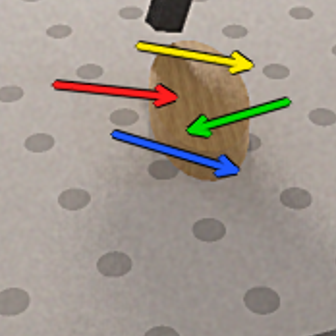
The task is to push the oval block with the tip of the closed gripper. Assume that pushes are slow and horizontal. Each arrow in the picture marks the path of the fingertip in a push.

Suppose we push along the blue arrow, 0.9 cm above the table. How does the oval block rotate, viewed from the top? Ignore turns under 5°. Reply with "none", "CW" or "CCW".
CCW

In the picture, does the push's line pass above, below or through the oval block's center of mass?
Below it

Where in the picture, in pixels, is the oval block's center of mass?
(198, 105)
